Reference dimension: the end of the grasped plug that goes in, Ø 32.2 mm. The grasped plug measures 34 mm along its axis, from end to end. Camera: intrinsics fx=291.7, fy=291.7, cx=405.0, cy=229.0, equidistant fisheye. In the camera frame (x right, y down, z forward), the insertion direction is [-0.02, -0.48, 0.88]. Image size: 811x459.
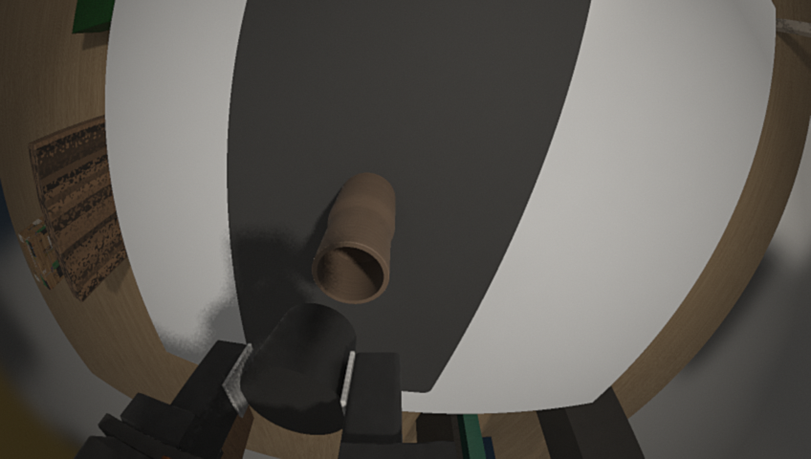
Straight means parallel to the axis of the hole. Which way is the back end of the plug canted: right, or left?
It's canted left.
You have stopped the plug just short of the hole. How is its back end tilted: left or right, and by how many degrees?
Left, 4°
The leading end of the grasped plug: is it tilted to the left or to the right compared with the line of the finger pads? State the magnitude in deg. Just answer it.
Right, 1°
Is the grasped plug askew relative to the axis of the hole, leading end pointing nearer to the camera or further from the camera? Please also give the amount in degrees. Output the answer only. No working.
Further, 8°
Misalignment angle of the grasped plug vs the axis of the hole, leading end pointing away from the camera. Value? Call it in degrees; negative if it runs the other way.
8
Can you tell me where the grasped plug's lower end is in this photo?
[318, 334]
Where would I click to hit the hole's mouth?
[349, 275]
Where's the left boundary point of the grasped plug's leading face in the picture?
[282, 322]
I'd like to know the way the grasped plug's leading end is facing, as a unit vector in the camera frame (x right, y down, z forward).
[0.00, -0.34, 0.94]
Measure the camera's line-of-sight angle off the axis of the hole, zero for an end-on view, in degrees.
39°
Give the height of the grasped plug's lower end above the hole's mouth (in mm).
39.1 mm
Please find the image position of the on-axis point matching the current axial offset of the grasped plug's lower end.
[337, 337]
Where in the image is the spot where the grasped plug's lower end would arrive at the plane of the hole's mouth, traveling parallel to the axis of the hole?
[335, 273]
